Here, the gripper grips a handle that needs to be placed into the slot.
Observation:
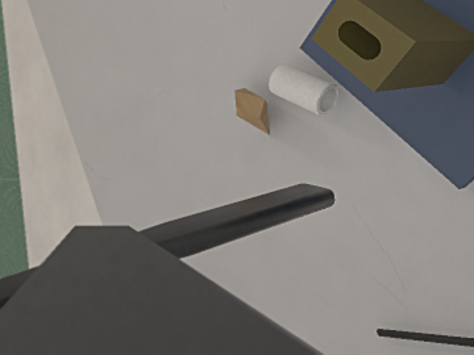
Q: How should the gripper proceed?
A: Tilt the handle's rear end 4.4° to the far side, pivoting on its leading end. Roll it 37.6° clockwise, as seen from its rear end. Shift the handle 41 mm toward the top of the picture and 22 mm to the near side. Then guide it straight in.
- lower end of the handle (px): (322, 192)
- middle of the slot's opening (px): (358, 40)
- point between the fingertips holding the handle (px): (101, 263)
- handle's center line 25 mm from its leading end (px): (271, 208)
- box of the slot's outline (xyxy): [338, 20, 381, 60]
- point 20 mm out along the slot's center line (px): (313, 41)
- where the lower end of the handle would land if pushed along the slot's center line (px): (327, 191)
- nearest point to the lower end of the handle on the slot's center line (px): (354, 40)
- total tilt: 4.4°
